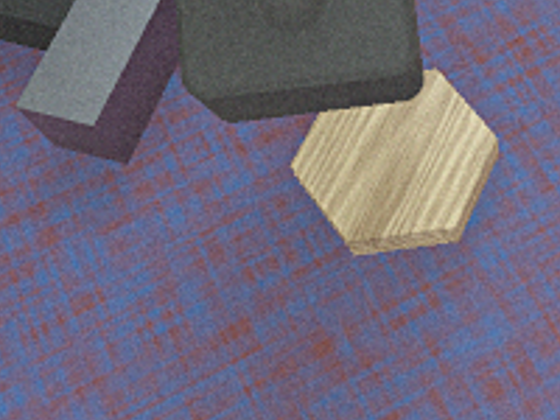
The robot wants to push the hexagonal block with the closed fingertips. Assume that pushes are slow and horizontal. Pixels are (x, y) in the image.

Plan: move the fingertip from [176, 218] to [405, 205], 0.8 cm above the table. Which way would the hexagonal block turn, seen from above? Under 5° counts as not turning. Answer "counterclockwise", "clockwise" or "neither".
counterclockwise
